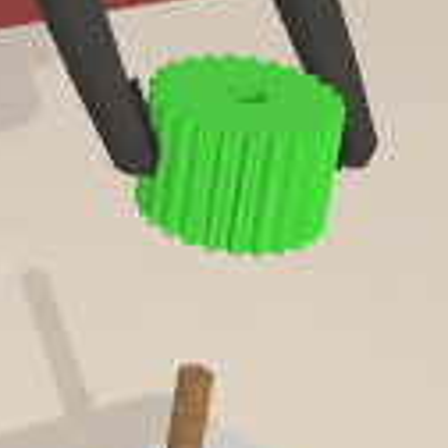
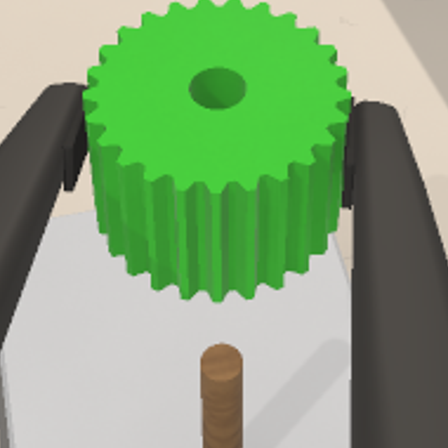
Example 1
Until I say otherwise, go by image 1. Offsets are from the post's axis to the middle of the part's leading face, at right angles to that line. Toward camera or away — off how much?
2.2 mm toward the camera.

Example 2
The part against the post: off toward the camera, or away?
toward the camera

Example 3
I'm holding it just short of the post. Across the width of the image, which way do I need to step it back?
To the left.
